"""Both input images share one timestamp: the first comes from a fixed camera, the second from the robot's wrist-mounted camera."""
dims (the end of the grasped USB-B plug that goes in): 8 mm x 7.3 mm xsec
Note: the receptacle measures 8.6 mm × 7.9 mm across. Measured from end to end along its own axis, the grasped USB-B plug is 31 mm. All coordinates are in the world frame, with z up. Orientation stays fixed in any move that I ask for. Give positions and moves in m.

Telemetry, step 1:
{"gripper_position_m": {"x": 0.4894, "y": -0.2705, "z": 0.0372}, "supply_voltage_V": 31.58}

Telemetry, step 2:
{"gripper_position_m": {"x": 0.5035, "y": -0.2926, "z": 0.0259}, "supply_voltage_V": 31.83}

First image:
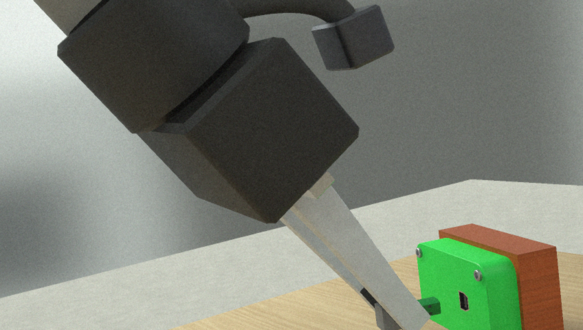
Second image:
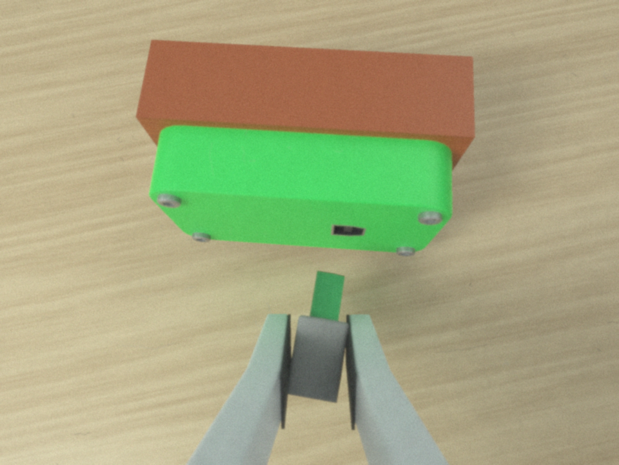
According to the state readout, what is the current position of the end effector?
{"x": 0.5035, "y": -0.2926, "z": 0.0259}
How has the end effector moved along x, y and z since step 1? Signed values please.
{"x": 0.0141, "y": -0.0221, "z": -0.0113}
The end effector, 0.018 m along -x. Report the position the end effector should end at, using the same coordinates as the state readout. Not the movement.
{"x": 0.4855, "y": -0.2926, "z": 0.0259}
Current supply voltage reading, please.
31.83 V
